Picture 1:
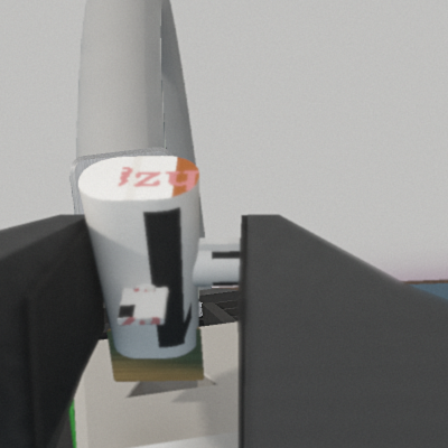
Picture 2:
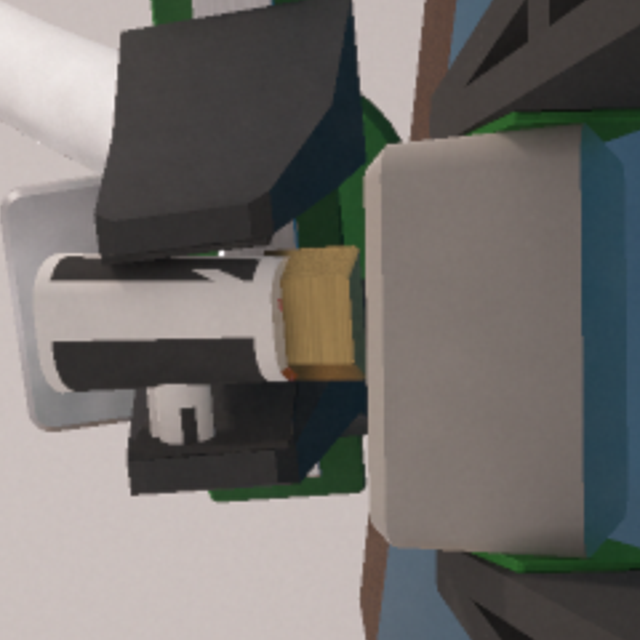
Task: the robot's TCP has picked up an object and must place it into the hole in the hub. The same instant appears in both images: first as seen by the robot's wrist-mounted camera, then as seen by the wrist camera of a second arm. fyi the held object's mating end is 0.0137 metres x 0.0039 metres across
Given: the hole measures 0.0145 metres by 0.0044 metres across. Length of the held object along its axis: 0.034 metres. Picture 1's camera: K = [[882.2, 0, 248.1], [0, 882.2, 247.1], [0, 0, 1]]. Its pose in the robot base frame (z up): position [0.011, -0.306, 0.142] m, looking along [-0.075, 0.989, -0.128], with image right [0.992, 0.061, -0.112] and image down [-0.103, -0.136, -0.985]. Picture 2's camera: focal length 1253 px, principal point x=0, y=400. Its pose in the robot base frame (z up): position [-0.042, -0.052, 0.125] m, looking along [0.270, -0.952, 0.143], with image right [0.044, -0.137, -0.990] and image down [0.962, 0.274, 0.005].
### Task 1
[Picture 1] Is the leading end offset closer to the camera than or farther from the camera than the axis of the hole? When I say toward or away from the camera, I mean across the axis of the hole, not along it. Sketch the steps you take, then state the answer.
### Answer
Picture 1: leading end at x=160, y=373, hole at x=171, y=381
Picture 2: leading end at x=357, y=317, hole at x=408, y=335
Let g be the gap along the axis, d the offset away from picture 1's camera, and s the offset to the right in picture 1
s ≈ -1.6 mm
In picture 1 it looks 1.4 mm out along the axis: 0.78 g + 0.63 d = 1.4
In picture 2 it looks 4.8 mm out along the axis: 0.97 g + 0.24 d - 0.01 s = 4.8
Solving: g = 6.3 mm, d = -5.6 mm
Final answer: Closer
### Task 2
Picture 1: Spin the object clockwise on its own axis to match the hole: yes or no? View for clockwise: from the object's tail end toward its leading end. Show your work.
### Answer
Across its leading end, its midline runs from x=119, y=373 to x=201, y=372
Matched to the hole, that would run from x=119, y=379 to x=201, y=366
So it's rolled about 12° clockwise
Final answer: No
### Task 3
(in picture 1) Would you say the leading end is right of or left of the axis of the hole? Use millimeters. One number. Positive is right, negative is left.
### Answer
-1.6
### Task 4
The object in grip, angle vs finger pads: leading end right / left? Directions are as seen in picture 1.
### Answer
Right
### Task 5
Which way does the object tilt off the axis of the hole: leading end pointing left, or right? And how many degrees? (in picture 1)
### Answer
1 deg right
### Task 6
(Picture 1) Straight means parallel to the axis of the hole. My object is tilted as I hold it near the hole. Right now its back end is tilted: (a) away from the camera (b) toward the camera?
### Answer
b
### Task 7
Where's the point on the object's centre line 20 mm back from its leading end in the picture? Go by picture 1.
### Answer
x=148, y=265
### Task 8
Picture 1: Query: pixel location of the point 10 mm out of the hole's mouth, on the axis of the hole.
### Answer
x=167, y=331
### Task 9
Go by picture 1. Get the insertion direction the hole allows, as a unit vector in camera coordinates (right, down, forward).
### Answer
[0.02, 0.86, 0.51]
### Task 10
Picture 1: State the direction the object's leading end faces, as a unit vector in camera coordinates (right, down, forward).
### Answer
[0.03, 0.83, 0.55]
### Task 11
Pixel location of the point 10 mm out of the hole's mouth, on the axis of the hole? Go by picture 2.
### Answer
x=303, y=338
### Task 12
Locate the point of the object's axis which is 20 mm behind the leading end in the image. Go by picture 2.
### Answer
x=174, y=321
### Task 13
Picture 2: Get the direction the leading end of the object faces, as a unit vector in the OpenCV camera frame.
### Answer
[0.82, 0.02, -0.57]
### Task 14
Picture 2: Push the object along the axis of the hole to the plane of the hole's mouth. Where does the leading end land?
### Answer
x=422, y=314
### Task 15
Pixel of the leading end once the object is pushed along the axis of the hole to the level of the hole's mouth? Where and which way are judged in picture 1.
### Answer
x=163, y=404
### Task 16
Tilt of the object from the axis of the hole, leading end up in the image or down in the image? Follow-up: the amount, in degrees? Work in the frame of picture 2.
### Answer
1 deg down
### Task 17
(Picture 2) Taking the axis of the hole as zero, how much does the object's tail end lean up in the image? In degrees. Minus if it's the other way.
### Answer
1
